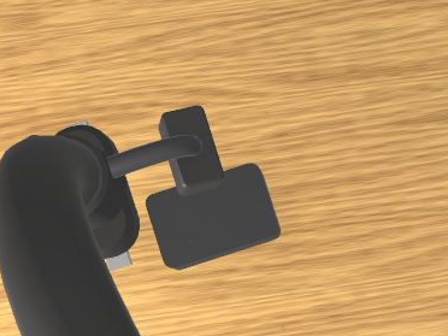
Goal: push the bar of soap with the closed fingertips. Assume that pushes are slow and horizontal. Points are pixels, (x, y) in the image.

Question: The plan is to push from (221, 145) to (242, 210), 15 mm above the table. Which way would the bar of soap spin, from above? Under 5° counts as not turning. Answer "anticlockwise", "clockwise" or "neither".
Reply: clockwise

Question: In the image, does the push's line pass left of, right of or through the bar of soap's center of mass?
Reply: Right of it

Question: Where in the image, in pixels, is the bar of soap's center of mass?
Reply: (214, 217)

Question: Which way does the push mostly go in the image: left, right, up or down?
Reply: down
